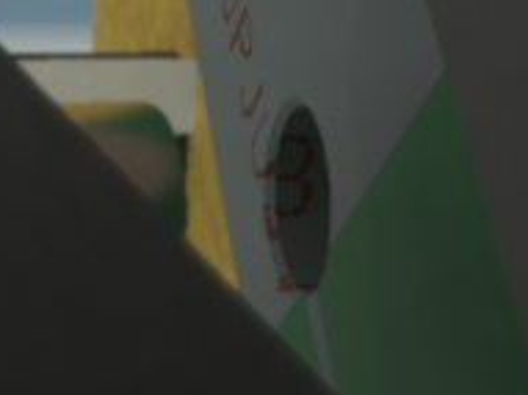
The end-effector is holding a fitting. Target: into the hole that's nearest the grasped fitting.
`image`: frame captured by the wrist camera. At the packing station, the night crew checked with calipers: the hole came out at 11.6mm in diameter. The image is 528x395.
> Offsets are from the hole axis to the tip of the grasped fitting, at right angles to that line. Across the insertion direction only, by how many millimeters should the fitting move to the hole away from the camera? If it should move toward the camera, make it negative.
+9 mm

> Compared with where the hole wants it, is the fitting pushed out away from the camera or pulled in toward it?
Pulled in

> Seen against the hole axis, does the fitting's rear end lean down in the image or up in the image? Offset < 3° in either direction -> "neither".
neither

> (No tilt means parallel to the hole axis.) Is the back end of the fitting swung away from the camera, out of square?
No

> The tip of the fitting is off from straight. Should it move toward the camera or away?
toward

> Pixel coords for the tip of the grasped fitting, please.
(153, 197)

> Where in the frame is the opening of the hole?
(295, 198)

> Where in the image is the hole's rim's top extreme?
(291, 106)

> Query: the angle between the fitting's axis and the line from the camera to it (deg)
70°

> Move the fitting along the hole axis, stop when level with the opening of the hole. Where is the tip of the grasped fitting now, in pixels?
(347, 196)
